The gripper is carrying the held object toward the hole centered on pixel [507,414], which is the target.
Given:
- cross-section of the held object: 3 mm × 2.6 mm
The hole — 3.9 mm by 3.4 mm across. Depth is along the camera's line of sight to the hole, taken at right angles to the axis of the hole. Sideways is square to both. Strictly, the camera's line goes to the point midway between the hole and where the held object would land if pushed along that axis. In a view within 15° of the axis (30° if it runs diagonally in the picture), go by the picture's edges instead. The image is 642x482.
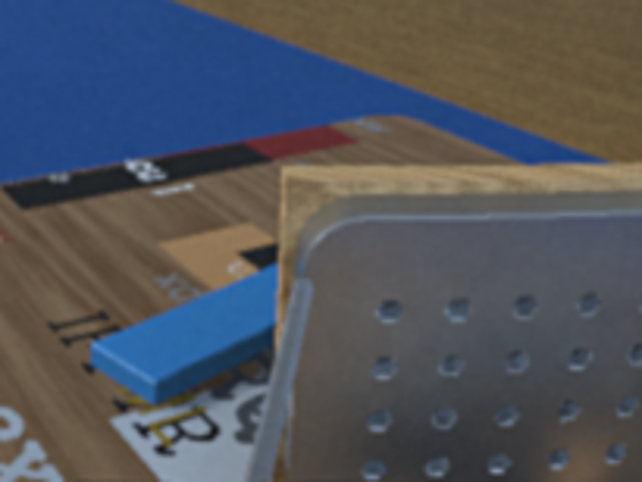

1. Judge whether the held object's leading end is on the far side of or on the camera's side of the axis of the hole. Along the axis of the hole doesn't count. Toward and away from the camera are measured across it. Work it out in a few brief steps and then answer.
Tip at (303, 285), hole at (507, 414)
Gap along the axis ≈ 2.5 mm
Pushed straight in, it lands at (302, 277)
Its miss has a component of 196.6 px towards the camera
Scale that way ≈ 5.16 px/mm
Offset = 196.6 / 5.16 = 38.1 mm
So: Camera's side

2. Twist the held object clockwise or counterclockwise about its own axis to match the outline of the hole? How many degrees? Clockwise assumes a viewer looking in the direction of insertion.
Can't tell exactly from this view: somewhere between 22° clockwise and 32° counterclockwise. I'd look again from closer, or from another side.

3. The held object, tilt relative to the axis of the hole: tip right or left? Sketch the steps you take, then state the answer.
Tip at (303, 285)
30 mm back along its center line: (276, 403)
If it were straight, that would be at (322, 396)
The difference has a component of 46.4 px left
At about 8.06 px/mm, that's 46.4 / 8.06 = 5.8 mm
Its back end leans asin(5.8 / 30) = 11° that way, so its tip points right
So: Right
